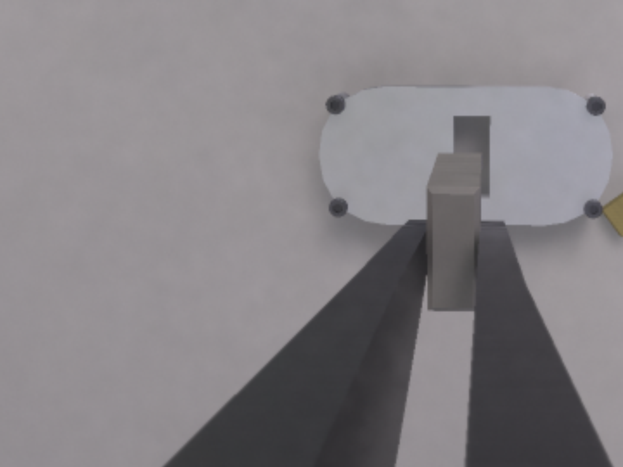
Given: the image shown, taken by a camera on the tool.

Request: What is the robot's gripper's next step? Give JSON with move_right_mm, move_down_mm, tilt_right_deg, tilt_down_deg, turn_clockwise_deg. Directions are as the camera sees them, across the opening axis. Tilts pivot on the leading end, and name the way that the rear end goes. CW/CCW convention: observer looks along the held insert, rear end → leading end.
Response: {"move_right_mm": 1.6, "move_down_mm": -0.3, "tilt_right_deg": 0, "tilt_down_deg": 0, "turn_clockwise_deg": 0}
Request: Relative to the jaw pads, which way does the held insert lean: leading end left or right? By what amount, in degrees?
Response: 0.1 degrees left
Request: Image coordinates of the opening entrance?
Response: x=471, y=157
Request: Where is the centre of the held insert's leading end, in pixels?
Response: x=460, y=203
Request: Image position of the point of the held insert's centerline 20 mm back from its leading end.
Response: x=456, y=227
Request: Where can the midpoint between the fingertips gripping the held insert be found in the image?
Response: x=456, y=229
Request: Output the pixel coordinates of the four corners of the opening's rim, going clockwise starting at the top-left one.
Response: x=453, y=115, x=490, y=116, x=489, y=198, x=453, y=197
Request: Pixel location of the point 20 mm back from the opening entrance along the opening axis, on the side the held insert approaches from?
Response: x=470, y=170
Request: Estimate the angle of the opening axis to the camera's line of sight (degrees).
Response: 10.9
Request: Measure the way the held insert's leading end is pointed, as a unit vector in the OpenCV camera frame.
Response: [0.01, -0.16, 0.99]
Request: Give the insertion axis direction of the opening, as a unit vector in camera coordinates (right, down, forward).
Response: [0.01, -0.16, 0.99]
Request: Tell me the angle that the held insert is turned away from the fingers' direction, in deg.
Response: 0.1
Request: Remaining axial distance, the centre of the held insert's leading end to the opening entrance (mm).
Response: Unclear from nearly end-on: probably 46 to 71 mm. A side view would settle it.
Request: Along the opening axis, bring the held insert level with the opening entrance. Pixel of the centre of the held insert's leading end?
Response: x=466, y=158
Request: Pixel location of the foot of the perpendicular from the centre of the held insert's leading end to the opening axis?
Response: x=466, y=202
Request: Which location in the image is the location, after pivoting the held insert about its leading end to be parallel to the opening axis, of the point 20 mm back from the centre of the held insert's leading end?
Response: x=456, y=227
